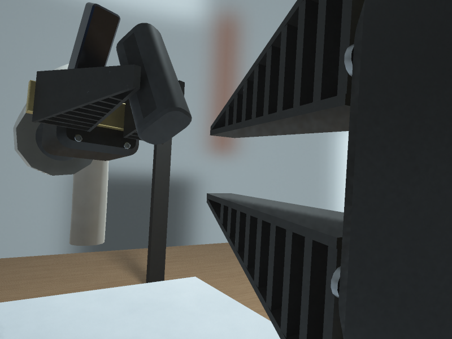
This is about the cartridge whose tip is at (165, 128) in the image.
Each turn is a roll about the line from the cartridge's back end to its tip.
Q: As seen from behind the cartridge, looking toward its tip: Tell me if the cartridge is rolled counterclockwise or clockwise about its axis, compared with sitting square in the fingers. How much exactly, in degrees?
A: counterclockwise, 19°
